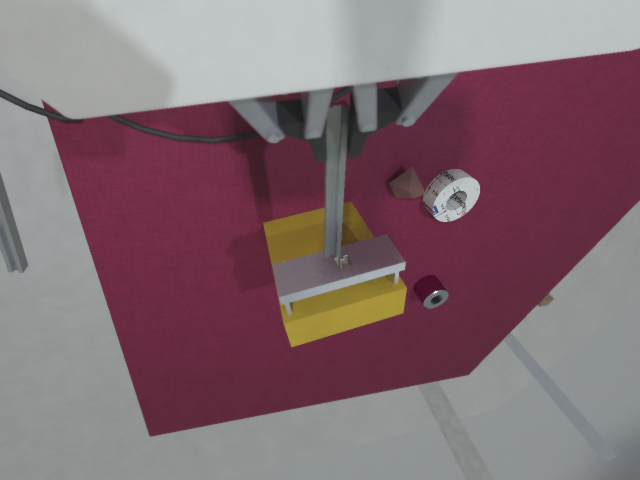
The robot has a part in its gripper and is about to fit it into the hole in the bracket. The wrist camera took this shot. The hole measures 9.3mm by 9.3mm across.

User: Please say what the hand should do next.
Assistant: Swing the part's back end 6° to the left, pivoting on its tip. Roll it 11° anticlockwise, as seen from its back end. Shift the part 6.7 mm to the right and 8.6 mm away from the viewer. Then guide it straight in.
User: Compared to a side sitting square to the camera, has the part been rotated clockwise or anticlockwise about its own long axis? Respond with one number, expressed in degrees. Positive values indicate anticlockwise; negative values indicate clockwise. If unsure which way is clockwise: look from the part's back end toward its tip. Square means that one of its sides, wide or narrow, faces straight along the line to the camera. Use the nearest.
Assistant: 8
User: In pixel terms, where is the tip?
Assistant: (332, 252)
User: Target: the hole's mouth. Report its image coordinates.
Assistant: (343, 261)
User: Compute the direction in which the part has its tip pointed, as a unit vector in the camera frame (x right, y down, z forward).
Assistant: [0.01, 0.75, 0.66]
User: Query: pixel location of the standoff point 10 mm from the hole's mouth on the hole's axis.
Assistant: (342, 250)
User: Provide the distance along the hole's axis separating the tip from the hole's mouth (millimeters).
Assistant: 17.6 mm
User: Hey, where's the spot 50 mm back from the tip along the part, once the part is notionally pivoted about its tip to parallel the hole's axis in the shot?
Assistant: (324, 182)
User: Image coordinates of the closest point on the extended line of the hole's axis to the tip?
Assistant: (341, 242)
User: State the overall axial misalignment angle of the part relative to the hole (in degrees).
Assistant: 6°
